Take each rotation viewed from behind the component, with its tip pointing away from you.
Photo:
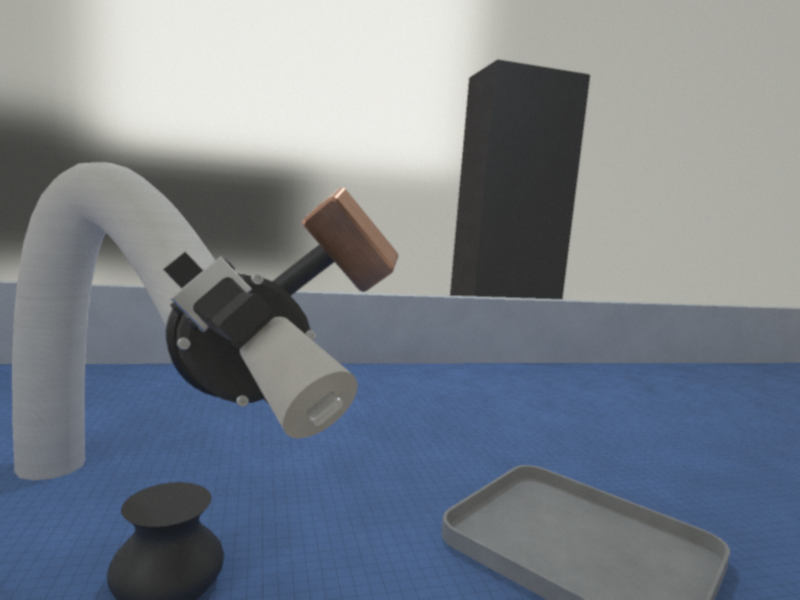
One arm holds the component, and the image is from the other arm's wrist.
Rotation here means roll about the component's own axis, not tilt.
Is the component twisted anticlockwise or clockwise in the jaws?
Anticlockwise

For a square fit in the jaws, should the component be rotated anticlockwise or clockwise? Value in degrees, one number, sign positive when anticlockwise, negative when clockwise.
-5
